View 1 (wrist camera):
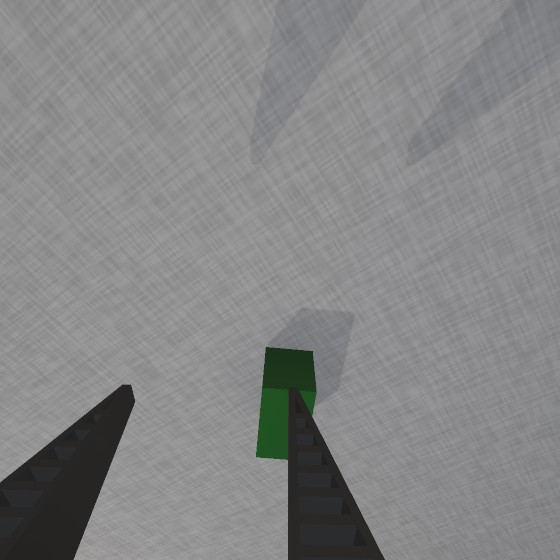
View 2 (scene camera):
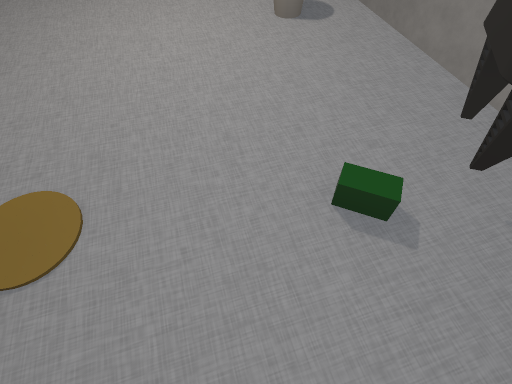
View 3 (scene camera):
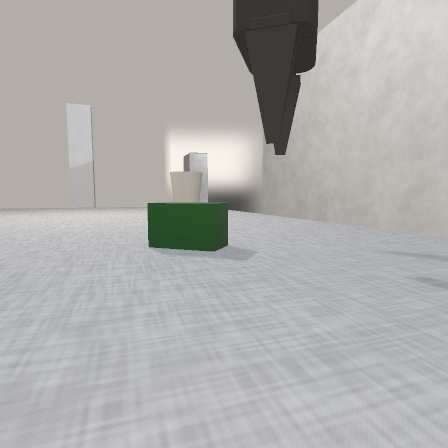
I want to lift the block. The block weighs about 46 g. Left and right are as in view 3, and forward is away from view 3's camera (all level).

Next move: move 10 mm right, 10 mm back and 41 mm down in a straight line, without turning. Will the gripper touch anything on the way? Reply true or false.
false
